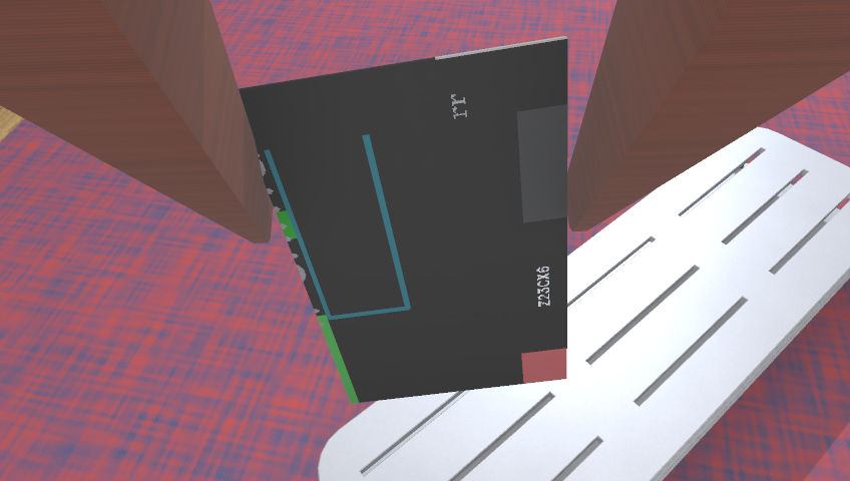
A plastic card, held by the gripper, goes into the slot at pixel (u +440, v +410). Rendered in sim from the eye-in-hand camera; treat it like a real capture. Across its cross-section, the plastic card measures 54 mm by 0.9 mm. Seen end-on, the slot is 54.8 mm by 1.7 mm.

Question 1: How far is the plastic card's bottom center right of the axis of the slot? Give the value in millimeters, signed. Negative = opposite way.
4.6

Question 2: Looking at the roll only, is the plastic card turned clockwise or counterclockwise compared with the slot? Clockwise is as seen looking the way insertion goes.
clockwise

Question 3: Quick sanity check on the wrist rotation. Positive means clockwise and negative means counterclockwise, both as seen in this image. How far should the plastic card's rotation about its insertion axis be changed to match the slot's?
-37°

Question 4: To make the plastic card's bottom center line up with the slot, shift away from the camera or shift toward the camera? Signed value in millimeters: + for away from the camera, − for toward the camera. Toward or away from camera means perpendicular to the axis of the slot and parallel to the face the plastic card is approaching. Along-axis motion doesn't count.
5.3

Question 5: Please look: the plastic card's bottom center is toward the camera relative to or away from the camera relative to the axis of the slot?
toward

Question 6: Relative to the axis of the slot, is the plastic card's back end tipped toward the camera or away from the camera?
away

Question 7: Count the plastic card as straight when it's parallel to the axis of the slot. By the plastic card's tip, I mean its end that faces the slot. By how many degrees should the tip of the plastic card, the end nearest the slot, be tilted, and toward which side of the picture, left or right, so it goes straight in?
6° to the left

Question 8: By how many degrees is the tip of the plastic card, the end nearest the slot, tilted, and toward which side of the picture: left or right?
6° to the right
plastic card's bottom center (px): (457, 390)
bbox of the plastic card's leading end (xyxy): [356, 377, 561, 403]
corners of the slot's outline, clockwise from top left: (361, 469), (505, 353), (509, 357), (365, 474)
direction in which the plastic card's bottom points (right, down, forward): [0.16, 0.76, 0.63]
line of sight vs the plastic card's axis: 36°
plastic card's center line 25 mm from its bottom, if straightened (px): (457, 336)
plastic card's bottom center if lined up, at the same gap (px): (438, 371)
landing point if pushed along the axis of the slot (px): (457, 427)
